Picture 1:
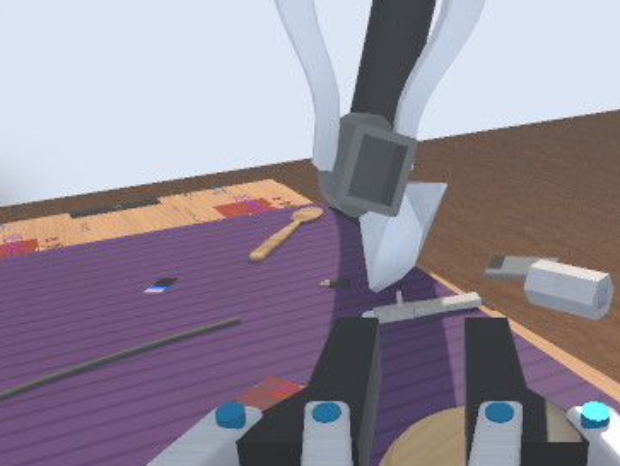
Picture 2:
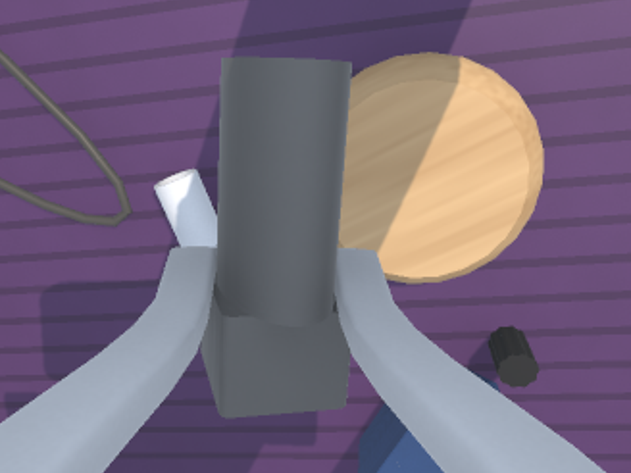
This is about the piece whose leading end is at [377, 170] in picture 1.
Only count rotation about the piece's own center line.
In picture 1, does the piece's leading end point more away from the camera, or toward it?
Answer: Toward

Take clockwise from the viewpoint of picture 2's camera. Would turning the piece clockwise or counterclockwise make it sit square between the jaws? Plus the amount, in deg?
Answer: 13 deg clockwise
